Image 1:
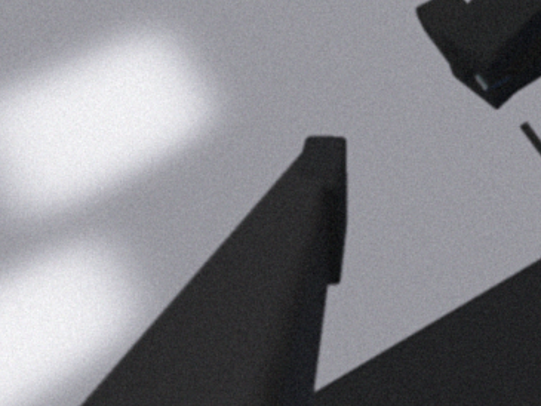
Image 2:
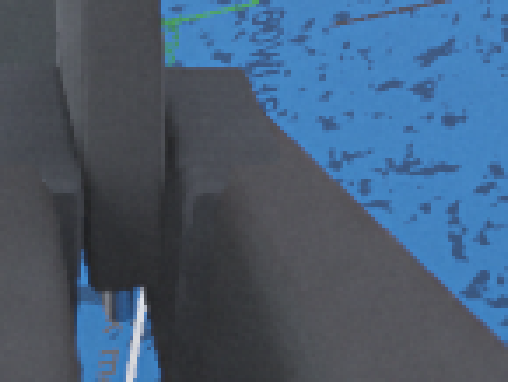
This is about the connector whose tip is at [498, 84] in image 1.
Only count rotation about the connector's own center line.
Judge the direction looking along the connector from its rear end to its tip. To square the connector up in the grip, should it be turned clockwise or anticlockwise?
Clockwise

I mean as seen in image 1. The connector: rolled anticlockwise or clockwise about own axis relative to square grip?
Clockwise
